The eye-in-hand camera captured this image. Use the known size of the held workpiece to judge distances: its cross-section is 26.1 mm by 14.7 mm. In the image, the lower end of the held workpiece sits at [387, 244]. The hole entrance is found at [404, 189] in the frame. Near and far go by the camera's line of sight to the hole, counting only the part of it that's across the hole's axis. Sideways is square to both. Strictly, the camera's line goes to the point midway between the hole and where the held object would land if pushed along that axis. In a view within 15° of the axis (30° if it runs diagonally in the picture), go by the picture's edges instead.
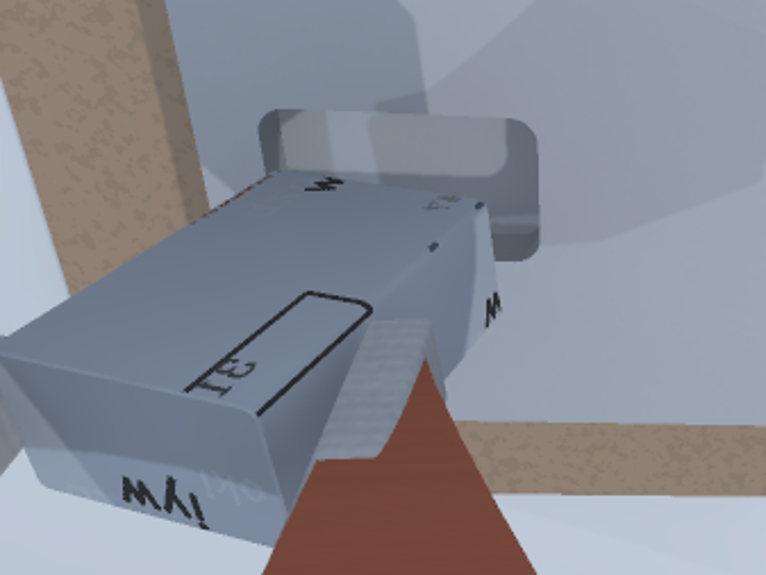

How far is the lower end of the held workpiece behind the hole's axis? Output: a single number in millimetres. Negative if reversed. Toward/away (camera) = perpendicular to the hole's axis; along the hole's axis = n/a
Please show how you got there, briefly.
Leading end at [387, 244], hole at [404, 189]
Gap along the axis ≈ 7.5 mm
Pushed straight in, it lands at [402, 209]
Its miss has a component of 19.9 px away from the viewer
Scale that way ≈ 7.49 px/mm
Offset = 19.9 / 7.49 = 2.7 mm
Answer: +2.7
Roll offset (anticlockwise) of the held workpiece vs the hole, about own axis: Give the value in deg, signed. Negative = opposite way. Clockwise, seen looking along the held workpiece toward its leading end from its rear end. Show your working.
Across its leading end, its midline runs from [375, 183] to [398, 301]
Matched to the hole, that would run from [380, 183] to [393, 300]
So it's rolled about 5° anticlockwise
Answer: +5
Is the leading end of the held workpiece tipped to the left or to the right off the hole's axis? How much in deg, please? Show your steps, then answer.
Leading end at [387, 244]
30 mm back along its center line: [178, 418]
If it were straight, that would be at [301, 436]
The difference has a component of 122.5 px to the left
At about 13.04 px/mm, that's 122.5 / 13.04 = 9.4 mm
Its rear end leans asin(9.4 / 30) = 18° that way, so its leading end points to the right
Answer: 18° right
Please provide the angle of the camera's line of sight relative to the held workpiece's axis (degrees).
46
